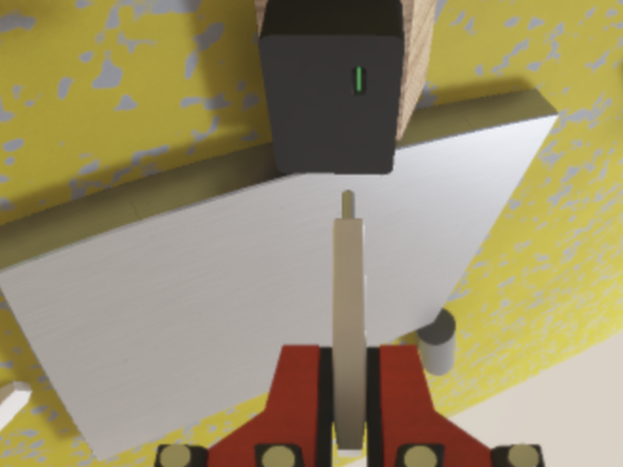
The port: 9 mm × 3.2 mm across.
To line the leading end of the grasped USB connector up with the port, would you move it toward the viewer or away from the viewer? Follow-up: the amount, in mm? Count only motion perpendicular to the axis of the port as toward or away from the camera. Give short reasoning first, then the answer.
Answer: Tip at (348, 201), port at (358, 81)
Gap along the axis ≈ 28.1 mm
Pushed straight in, it lands at (351, 99)
Its miss has a component of 18.2 px away from the viewer
Scale that way ≈ 3.2 px/mm
Offset = 18.2 / 3.2 = 5.7 mm
=> 5.7 mm toward

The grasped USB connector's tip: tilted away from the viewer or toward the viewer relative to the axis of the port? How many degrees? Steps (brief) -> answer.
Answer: If it were straight, the grasped USB connector would be seen about 55° from end-on
It's seen about 57° from end-on
Its rear end leans 57 - 55 = 2° away from the viewer, so its tip points toward the viewer
=> 2° toward

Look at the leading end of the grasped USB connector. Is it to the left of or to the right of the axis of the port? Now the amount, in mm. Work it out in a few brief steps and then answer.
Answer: Tip at (348, 201), port at (358, 81)
Gap along the axis ≈ 28.1 mm
Pushed straight in, it lands at (351, 99)
Its miss has a component of 7.1 px to the left
Scale that way ≈ 4.59 px/mm
Offset = 7.1 / 4.59 = 1.5 mm
=> 1.5 mm left

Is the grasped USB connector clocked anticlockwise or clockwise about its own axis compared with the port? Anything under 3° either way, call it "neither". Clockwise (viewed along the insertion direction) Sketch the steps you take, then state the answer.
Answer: Across its tip, its midline runs from (341, 201) to (354, 201)
Matched to the port, that would run from (341, 201) to (354, 201)
So it's rolled about 0°
=> neither

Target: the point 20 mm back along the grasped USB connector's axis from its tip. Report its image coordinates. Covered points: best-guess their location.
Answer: (348, 294)

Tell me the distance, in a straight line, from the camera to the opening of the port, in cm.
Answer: 13.4 cm

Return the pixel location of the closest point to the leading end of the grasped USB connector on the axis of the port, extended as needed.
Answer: (356, 183)

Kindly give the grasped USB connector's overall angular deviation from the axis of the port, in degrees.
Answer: 3
